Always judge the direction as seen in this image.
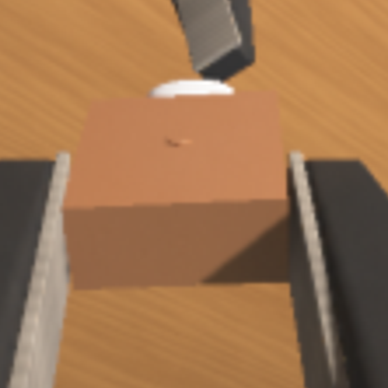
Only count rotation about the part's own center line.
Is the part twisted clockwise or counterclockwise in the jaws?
counterclockwise
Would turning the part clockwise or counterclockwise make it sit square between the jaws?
clockwise
